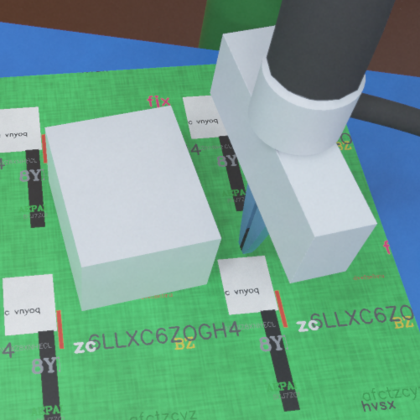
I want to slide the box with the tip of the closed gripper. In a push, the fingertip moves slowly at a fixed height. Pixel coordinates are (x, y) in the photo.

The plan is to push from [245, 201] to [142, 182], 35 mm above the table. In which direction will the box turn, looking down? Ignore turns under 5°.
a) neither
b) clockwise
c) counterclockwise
c
